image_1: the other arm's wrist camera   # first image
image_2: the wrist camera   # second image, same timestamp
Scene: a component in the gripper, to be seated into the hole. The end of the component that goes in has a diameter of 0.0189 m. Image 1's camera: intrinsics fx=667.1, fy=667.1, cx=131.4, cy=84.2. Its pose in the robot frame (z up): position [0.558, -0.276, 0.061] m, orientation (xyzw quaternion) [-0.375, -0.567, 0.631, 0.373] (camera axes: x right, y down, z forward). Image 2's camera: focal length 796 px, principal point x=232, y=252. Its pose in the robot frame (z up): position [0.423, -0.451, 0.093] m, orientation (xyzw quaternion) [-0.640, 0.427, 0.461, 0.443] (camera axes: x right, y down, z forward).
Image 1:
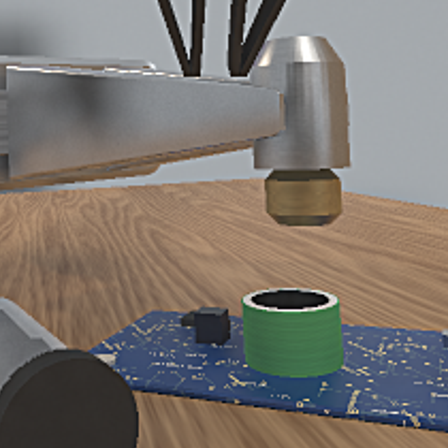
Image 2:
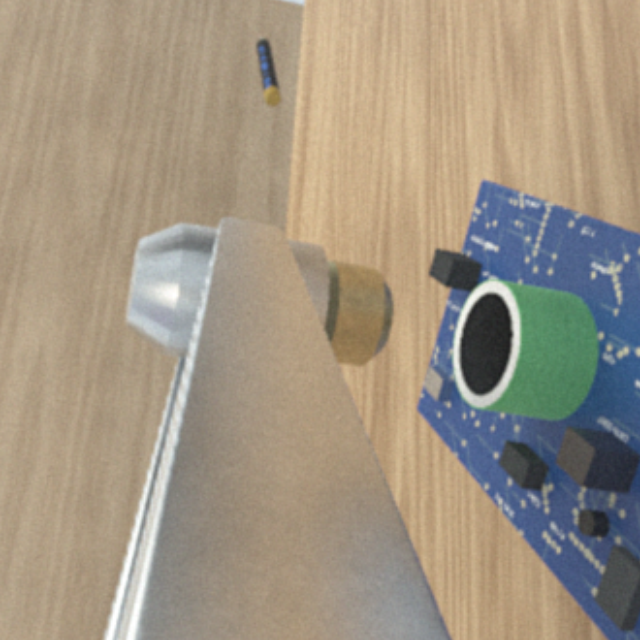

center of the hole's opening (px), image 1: x=289, y=299
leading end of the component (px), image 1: x=304, y=223
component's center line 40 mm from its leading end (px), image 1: x=296, y=66
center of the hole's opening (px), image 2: x=484, y=343
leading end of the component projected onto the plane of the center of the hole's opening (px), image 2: x=473, y=334
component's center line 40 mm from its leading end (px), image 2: x=170, y=288
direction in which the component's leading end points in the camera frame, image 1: [0.03, 1.00, -0.09]
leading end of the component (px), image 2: x=379, y=318
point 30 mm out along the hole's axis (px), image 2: x=332, y=318
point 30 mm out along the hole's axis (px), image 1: x=281, y=181
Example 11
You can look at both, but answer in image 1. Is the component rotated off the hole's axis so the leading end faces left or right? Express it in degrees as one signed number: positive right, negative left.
-1
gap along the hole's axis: 19.3 mm
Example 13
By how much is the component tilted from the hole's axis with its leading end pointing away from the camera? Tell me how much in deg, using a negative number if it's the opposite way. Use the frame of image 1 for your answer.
-1
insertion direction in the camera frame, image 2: [0.97, 0.17, 0.18]
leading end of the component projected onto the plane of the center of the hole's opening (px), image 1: x=309, y=300
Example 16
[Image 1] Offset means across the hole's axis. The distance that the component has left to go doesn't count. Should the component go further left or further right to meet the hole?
left
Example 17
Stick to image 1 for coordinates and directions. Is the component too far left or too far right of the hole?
right
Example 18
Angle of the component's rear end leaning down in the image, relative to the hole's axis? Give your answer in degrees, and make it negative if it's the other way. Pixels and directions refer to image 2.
1
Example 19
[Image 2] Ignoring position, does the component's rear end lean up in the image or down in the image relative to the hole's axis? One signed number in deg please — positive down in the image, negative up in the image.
1
